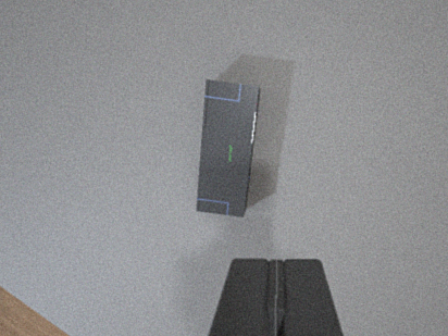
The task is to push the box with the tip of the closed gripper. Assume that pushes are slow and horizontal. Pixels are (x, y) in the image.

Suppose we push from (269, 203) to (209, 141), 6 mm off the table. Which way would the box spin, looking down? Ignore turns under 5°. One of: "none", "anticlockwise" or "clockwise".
clockwise
